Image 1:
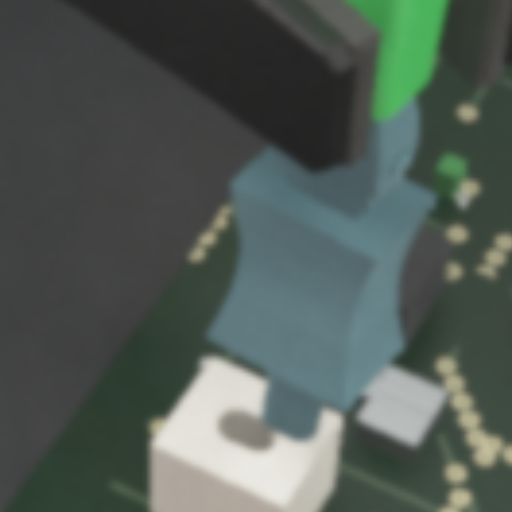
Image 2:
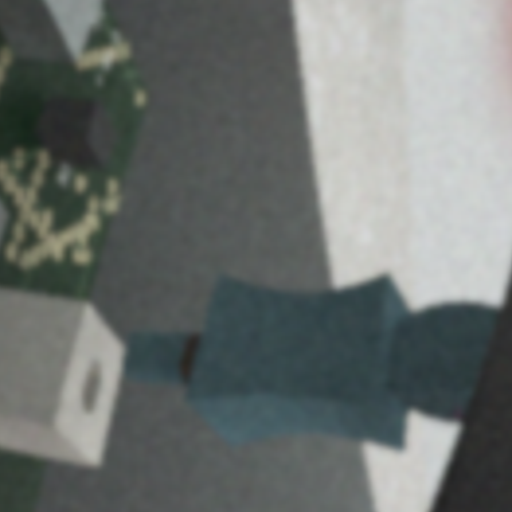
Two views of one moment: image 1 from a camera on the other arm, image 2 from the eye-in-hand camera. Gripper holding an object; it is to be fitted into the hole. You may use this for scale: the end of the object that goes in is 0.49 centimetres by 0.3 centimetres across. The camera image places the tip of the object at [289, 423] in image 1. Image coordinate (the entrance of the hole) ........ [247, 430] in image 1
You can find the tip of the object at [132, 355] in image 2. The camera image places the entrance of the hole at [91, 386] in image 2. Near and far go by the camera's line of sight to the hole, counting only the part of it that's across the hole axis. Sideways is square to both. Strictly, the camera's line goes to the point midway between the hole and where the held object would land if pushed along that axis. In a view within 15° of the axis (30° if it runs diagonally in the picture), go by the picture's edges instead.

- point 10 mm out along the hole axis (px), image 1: [252, 355]
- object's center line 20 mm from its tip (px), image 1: [325, 236]
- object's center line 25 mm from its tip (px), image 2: [401, 363]
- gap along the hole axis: 3.2 mm
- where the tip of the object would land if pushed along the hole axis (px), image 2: [100, 350]
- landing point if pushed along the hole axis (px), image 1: [286, 446]
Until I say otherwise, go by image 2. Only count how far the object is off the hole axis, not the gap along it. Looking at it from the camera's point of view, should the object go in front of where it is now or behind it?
front
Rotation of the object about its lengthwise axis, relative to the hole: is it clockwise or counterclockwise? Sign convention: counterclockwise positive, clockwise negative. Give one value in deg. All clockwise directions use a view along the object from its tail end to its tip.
-4.9
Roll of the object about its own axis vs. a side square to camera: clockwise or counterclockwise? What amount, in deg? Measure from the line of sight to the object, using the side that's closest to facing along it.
Hard to tell from this view: somewhere between 57.0° clockwise and 23.0° clockwise. A closer look or another angle would help.
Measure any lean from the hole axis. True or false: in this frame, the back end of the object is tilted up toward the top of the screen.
True
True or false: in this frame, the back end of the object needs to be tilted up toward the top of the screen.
False
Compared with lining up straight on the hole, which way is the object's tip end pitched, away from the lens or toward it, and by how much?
Away from the lens, 8.9°
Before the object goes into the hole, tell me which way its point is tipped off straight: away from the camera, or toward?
Away
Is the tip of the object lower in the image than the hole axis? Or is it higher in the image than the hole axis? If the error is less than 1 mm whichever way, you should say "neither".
higher
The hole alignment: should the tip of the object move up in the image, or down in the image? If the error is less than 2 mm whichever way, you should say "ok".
down
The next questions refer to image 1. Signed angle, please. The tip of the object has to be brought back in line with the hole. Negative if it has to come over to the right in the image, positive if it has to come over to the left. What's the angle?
-4.1°
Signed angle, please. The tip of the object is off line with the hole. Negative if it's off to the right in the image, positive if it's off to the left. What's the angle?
4.1°
